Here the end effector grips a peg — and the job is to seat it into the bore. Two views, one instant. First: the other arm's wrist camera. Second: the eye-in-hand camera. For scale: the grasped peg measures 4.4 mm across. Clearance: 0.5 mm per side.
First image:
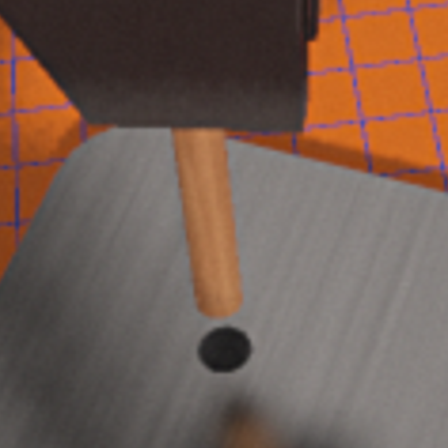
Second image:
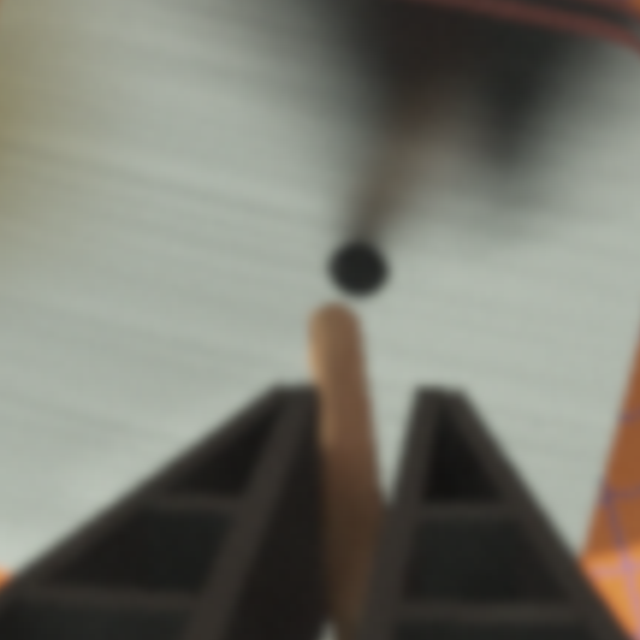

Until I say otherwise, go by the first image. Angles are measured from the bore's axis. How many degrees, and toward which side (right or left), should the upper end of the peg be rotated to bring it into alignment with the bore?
2° to the left
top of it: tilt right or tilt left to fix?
left
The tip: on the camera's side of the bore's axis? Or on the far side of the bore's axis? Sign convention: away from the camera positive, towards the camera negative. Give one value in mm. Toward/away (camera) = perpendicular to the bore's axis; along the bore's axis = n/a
-1.0
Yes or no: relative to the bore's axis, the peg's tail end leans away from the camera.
yes
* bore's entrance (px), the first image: (224, 349)
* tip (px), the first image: (219, 300)
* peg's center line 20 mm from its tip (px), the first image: (200, 149)
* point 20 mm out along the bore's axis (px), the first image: (203, 239)
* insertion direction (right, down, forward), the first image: [0.08, 0.57, 0.82]
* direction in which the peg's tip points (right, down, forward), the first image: [0.06, 0.68, 0.73]
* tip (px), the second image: (334, 327)
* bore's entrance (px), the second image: (358, 270)
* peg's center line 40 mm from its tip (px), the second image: (360, 573)
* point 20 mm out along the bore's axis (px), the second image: (332, 366)
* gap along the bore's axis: 11.0 mm
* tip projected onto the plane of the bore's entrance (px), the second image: (348, 276)
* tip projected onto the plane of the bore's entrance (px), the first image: (229, 357)
